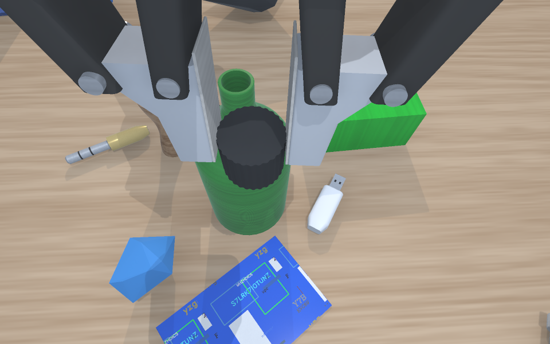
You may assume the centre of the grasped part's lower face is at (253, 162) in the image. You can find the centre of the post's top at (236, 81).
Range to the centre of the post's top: 12.5 cm
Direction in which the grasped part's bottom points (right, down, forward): [-0.03, 0.43, 0.90]

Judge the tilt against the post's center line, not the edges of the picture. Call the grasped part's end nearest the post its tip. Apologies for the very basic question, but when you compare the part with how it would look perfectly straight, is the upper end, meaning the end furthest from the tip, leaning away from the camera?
No

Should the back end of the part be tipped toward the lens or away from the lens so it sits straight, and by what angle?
Away from the lens, 3.8°

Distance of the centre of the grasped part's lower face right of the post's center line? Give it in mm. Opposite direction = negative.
3
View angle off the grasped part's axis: 27.4°
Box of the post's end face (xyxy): [217, 68, 254, 94]
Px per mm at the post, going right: 2.6

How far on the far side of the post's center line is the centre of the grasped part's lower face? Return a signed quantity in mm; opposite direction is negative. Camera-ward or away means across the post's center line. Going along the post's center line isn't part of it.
-38

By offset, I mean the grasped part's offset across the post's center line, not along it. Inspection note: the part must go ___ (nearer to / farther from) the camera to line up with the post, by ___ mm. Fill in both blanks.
Farther from, 38 mm
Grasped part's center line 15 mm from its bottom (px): (251, 136)
